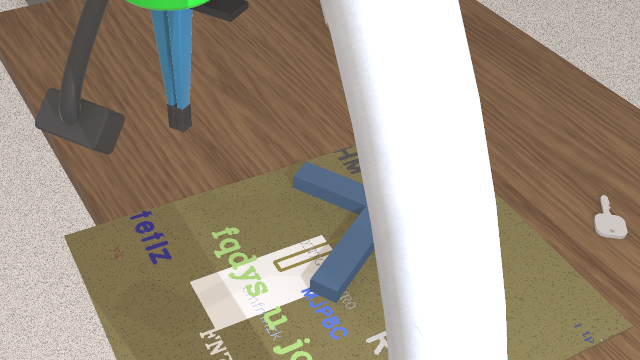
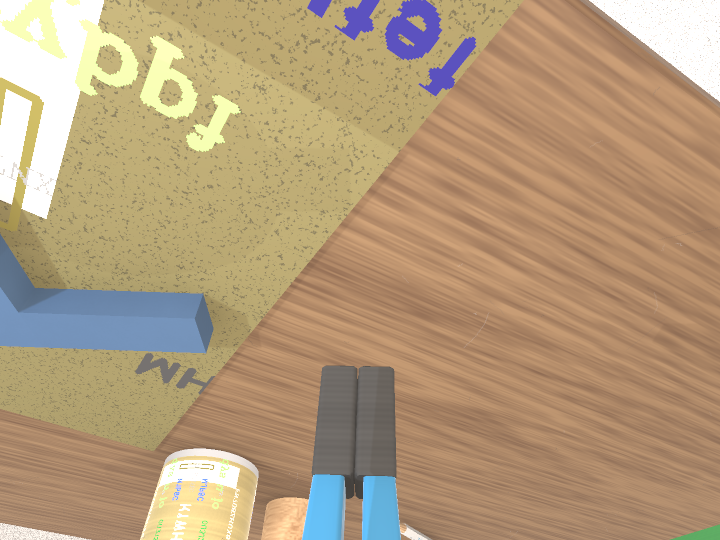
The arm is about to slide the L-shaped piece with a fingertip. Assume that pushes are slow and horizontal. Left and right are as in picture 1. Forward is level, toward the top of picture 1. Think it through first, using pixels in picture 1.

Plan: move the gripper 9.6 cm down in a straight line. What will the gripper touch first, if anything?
Path of the gripper's tip: (180, 126) to (187, 209)
Height above the table: 8.7 cm to -0.8 cm
After 8.8 cm, a finger hits the table at (182, 206).
Answer: The table
